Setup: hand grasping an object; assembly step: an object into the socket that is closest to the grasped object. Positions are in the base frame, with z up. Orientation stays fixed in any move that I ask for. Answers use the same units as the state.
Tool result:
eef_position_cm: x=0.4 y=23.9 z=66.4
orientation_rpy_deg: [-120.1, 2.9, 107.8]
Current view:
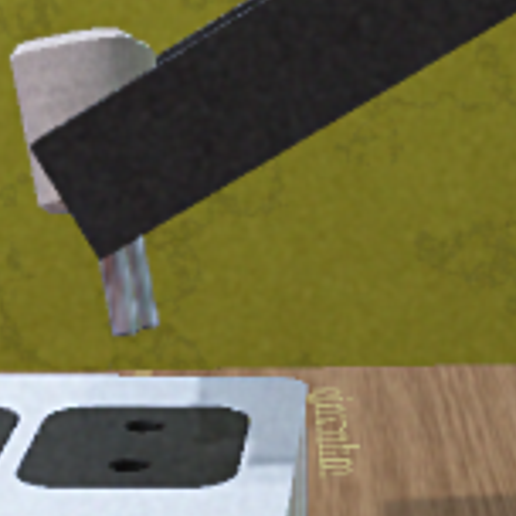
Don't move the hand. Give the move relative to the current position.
x=0.0 y=0.0 z=0.0
